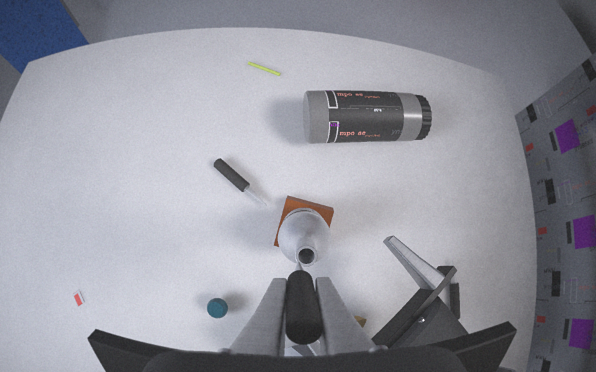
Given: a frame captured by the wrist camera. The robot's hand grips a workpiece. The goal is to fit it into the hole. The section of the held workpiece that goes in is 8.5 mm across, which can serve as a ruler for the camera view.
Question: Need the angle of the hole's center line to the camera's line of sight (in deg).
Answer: 15°
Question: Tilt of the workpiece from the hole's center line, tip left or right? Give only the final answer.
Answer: left
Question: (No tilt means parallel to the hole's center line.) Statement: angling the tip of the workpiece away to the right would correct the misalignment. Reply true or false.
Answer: true
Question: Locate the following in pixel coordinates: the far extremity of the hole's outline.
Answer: (306,264)
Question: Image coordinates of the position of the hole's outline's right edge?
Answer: (314,255)
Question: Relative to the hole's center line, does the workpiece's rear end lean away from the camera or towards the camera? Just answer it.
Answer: away
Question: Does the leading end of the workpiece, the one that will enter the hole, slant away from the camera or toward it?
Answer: toward
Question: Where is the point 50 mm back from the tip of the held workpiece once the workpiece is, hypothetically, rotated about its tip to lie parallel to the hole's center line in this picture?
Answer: (297,300)
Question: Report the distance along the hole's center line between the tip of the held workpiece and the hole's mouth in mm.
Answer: Can't tell exactly from nearly end-on: about 0 to 10 mm. A look from the side would settle it.
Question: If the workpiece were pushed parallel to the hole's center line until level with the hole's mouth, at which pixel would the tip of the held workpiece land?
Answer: (298,259)
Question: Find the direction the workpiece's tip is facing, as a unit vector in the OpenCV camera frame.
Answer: [-0.02, -0.02, 1.00]
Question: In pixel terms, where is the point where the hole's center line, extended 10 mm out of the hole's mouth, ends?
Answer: (306,260)
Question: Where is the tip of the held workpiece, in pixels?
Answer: (298,263)
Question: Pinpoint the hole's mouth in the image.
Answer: (306,256)
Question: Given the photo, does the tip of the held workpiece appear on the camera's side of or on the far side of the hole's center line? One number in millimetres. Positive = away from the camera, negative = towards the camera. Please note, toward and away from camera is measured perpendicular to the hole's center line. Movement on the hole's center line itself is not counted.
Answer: 1.8
